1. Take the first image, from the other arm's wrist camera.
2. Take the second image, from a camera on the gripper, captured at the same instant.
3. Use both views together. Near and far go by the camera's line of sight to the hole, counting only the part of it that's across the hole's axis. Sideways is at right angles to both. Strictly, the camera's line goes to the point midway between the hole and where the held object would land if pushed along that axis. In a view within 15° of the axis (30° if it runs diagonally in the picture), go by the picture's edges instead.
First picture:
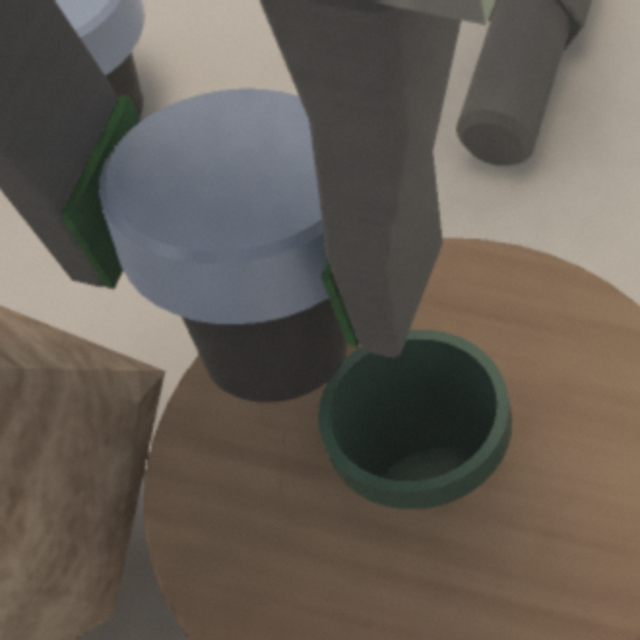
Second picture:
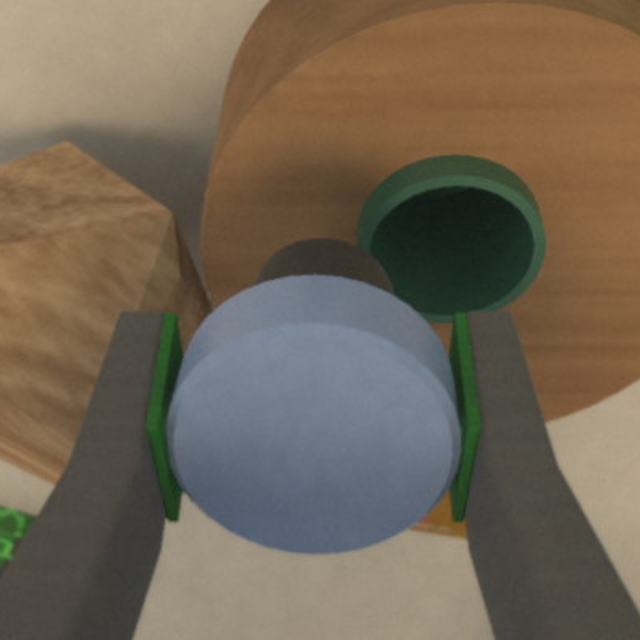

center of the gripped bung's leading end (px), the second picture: (322, 301)
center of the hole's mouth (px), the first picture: (413, 408)
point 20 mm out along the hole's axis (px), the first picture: (391, 325)
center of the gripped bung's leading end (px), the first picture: (276, 349)
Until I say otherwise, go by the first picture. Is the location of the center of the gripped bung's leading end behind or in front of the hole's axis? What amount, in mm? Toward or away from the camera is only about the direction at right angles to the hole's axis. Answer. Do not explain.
10 mm behind
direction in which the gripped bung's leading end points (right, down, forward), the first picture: [-0.02, 0.61, 0.79]
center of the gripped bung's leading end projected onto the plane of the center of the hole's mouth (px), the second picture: (323, 259)
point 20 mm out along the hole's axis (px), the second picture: (465, 354)
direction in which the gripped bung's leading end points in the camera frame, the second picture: [0.02, -0.52, 0.86]
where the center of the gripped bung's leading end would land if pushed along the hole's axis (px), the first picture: (289, 385)
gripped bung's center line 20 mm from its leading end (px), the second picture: (316, 390)
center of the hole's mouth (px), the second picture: (451, 254)
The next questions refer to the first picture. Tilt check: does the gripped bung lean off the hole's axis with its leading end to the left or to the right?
left
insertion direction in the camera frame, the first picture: [0.01, 0.46, 0.89]
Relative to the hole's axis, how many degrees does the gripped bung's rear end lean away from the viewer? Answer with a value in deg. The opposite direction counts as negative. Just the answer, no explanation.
+9
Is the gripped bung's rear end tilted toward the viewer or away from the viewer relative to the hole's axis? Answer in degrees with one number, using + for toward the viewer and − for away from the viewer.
-9
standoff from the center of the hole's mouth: 9 mm
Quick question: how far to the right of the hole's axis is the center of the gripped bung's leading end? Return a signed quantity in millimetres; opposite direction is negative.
-15
